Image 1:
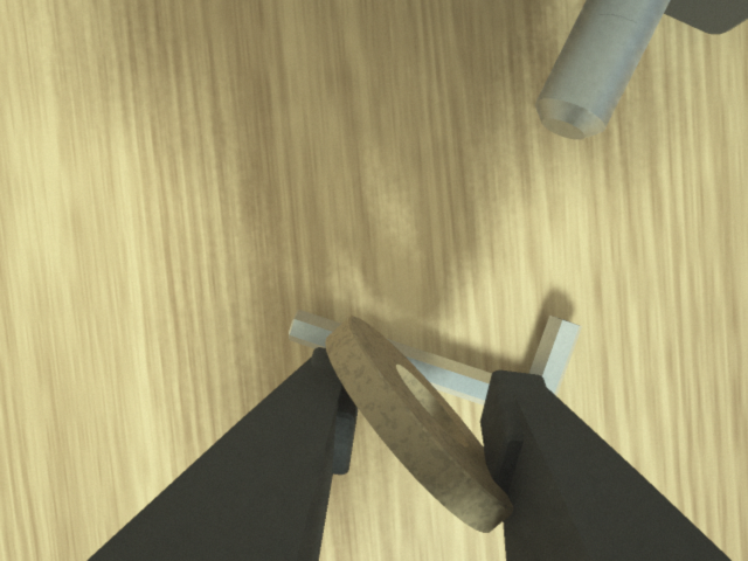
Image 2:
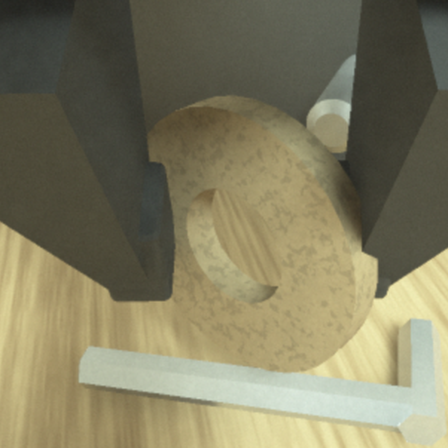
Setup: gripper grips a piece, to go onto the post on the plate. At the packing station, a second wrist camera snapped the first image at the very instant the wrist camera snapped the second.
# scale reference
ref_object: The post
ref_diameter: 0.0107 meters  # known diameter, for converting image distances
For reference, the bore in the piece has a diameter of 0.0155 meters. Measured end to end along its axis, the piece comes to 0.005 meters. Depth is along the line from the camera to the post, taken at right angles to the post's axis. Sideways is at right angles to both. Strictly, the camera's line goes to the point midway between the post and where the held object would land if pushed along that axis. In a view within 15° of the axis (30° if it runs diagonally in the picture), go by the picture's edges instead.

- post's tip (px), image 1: [563, 129]
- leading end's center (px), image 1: [431, 404]
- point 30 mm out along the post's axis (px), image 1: [472, 310]
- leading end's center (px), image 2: [256, 231]
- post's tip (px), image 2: [331, 130]
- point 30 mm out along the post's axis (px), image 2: [287, 206]
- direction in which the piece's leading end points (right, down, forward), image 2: [0.64, -0.40, 0.66]
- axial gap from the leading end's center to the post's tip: 44.9 mm
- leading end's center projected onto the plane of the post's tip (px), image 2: [332, 109]
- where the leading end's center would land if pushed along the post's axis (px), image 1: [572, 122]
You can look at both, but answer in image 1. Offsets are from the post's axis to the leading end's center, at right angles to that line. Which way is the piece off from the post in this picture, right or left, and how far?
Right, 0.8 mm
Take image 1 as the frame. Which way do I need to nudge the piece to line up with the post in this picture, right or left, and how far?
Left, 0.8 mm
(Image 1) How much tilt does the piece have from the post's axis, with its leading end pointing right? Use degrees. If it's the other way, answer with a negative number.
21
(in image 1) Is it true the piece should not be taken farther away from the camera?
No
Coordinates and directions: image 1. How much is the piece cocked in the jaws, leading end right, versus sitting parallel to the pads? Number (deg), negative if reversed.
40
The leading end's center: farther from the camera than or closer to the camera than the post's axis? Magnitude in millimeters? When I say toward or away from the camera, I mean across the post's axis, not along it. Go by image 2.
3.7 mm closer
